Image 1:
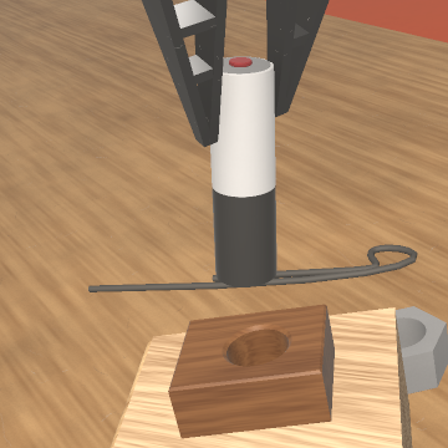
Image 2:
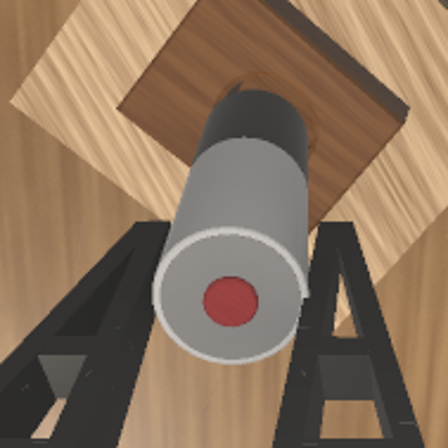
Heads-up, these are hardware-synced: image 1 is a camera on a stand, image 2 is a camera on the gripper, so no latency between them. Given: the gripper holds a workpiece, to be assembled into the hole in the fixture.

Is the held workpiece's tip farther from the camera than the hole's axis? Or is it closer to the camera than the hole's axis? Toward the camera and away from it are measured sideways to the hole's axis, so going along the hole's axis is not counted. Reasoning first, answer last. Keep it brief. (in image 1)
Image 1: tip at [246, 273], hole at [257, 344]
Image 2: tip at [256, 139], hole at [265, 126]
Let g be the gap along the axis, d the offset away from image 1's camera, and s the offset to the right in image 1
s ≈ 1.6 mm
In image 1 it looks 21.3 mm out along the axis: 0.84 g + 0.55 d = 21.3
In image 2 it looks 2.9 mm out along the axis: 0.28 g - 0.92 d - 0.28 s = 2.9
Solving: g = 23.1 mm, d = 3.4 mm
So: Farther
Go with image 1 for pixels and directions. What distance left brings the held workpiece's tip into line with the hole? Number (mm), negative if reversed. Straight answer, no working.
1.6
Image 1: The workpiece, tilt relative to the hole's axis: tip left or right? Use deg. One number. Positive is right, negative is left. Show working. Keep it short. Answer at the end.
Tip at [246, 273]
50 mm back along its center line: [242, 116]
If it were straight, that would be at [212, 120]
The difference has a component of 29.8 px right
At about 3.6 px/mm, that's 29.8 / 3.6 = 8.3 mm
Its tail end leans asin(8.3 / 50) = 10° that way, so its tip points left
So: -10
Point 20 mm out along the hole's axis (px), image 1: [244, 289]
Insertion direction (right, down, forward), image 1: [0.14, 0.91, 0.40]
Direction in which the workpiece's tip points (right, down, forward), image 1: [-0.03, 0.93, 0.37]
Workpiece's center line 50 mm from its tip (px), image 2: [239, 249]
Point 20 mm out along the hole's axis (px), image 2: [244, 148]
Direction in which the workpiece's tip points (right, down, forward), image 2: [-0.15, -0.44, 0.89]
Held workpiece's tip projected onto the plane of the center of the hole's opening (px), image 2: [279, 114]
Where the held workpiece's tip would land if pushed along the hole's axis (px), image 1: [260, 337]
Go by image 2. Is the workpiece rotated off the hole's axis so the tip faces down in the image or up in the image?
Up
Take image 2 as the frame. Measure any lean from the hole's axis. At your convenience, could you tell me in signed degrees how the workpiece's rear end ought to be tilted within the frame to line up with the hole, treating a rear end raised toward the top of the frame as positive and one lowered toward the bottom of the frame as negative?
+4°
